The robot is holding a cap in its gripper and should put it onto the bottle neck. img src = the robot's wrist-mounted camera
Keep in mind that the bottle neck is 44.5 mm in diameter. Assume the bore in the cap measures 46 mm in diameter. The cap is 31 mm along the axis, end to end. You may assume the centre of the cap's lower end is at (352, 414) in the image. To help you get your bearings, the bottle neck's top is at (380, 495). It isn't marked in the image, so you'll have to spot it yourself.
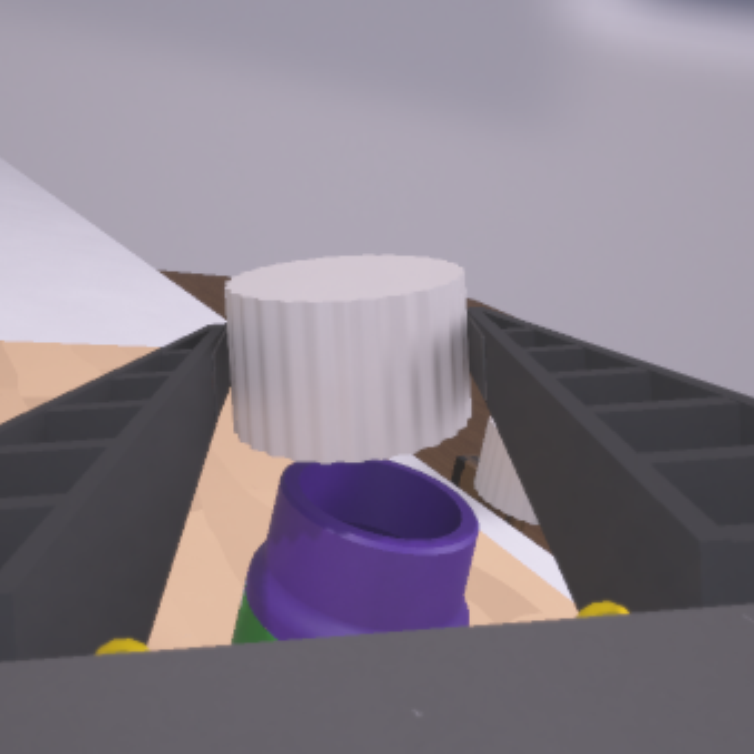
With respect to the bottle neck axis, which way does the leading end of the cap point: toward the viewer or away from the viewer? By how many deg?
3° away

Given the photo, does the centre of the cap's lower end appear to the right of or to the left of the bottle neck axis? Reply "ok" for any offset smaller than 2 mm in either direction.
Left

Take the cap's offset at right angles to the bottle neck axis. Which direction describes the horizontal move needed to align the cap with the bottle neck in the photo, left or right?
Right

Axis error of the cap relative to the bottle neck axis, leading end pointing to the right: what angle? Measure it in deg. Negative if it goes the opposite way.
16
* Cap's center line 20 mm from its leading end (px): (347, 323)
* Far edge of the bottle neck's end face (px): (386, 459)
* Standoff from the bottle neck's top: 16.0 mm
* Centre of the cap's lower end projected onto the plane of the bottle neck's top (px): (336, 484)
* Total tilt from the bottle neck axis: 16°
